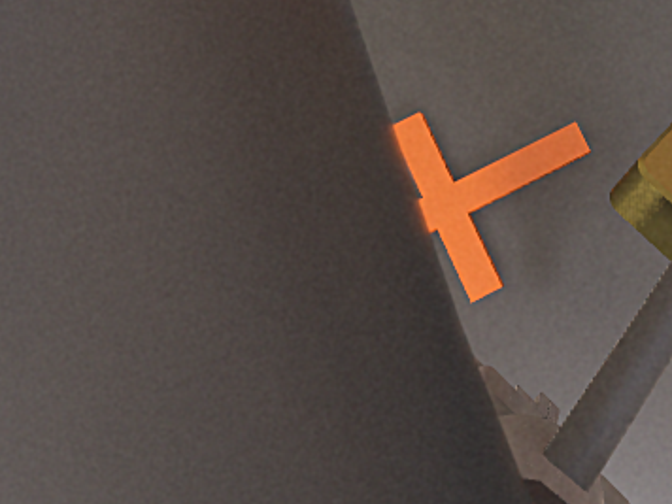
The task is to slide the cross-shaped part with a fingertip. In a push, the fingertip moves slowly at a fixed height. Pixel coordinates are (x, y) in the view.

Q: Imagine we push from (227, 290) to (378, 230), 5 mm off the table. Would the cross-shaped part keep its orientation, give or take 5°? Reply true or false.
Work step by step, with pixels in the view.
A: In the view, it goes mostly right.
The center of mass is at (446, 205).
The push's line passes through the center of mass.
Pushing right, through the center of mass, slides it with almost no turn.
Answer: true
